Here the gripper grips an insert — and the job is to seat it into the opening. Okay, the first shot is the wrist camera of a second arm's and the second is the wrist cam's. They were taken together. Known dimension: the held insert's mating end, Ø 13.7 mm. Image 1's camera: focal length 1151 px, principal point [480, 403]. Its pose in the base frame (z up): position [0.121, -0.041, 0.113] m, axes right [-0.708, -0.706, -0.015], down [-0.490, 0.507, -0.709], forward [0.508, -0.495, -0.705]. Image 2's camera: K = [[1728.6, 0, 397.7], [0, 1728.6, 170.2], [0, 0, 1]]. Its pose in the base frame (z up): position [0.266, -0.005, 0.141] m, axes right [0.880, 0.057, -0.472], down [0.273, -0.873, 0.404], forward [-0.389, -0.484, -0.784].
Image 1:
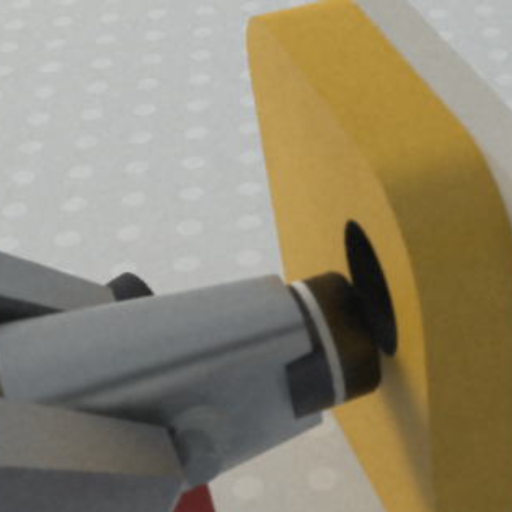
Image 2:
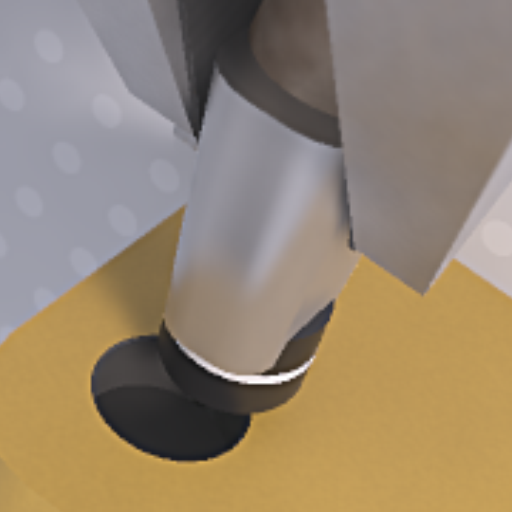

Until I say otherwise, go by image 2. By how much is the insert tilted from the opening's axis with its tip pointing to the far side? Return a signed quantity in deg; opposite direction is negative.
-1
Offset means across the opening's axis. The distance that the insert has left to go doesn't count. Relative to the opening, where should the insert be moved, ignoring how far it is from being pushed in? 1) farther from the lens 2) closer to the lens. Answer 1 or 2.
2
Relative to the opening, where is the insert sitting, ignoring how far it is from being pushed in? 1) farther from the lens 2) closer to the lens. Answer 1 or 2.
1
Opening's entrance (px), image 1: [370, 288]
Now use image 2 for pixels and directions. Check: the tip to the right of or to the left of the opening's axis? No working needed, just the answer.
Right
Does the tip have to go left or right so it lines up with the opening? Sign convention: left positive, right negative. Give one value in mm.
3.4
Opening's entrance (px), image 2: [172, 396]
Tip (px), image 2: [229, 359]
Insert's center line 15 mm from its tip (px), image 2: [277, 238]
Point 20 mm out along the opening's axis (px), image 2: [239, 234]
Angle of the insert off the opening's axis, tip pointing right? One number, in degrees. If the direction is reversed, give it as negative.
2
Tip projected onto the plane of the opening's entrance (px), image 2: [224, 371]
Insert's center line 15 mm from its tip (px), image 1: [220, 376]
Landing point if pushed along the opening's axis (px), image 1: [369, 326]
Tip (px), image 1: [356, 330]
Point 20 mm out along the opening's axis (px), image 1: [177, 347]
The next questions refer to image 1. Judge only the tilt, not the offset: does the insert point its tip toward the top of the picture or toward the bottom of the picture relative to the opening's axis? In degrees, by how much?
1 degree up
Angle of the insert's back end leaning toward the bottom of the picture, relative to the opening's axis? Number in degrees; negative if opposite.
1
